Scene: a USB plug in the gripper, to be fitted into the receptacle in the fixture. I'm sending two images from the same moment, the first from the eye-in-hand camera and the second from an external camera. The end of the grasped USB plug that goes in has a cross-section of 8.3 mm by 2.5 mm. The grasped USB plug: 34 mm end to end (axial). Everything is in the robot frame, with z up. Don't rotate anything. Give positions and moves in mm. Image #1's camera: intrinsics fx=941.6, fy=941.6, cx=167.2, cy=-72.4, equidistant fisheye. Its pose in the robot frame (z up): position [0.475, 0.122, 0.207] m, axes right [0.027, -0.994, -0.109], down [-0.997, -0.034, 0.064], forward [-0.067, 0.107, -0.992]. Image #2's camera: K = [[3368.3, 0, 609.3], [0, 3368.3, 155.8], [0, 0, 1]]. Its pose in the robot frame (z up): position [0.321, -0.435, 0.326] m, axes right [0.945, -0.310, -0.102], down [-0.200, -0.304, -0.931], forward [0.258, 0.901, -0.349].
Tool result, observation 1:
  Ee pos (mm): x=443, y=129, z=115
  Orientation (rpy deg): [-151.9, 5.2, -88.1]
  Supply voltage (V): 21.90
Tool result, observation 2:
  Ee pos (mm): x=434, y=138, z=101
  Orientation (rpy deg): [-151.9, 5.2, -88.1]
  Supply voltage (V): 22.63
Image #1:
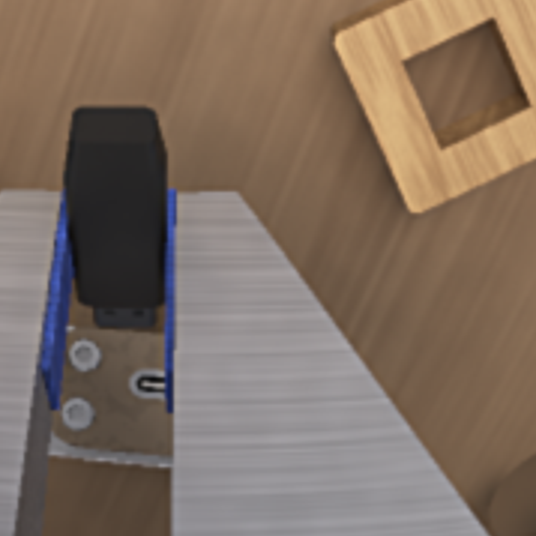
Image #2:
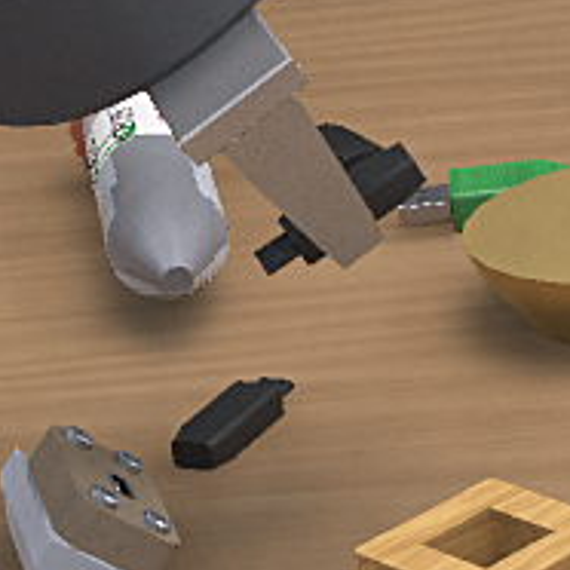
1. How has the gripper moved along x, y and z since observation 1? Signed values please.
x=-9, y=9, z=-14
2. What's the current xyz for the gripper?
x=434, y=138, z=101
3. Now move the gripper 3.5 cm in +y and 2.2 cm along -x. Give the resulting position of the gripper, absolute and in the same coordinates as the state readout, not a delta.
x=412, y=173, z=101
